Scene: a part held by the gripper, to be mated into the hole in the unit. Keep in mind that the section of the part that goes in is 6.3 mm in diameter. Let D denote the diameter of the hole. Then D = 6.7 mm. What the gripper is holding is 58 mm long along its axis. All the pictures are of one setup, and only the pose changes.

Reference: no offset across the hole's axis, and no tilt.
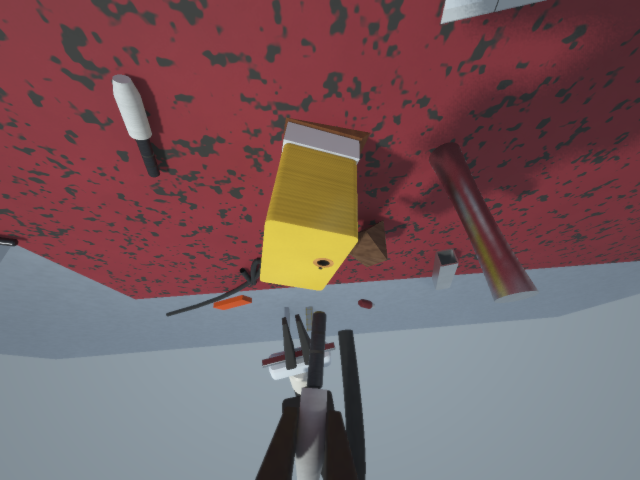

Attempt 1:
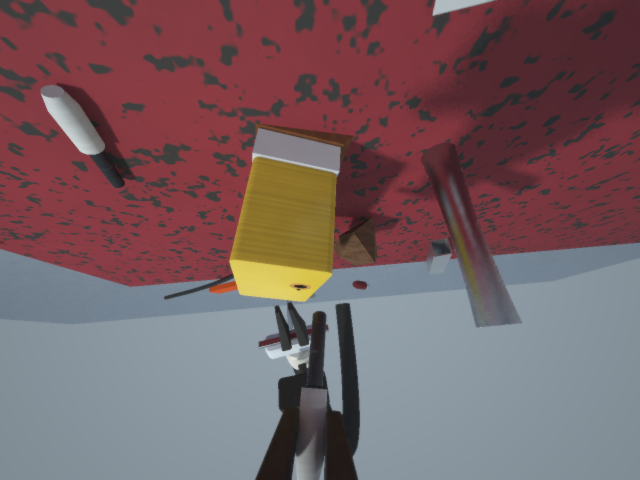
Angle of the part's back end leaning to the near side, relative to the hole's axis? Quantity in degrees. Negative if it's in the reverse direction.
8
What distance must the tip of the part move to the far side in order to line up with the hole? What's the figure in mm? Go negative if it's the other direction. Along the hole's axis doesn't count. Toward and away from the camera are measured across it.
3.5
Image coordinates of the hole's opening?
(300, 286)
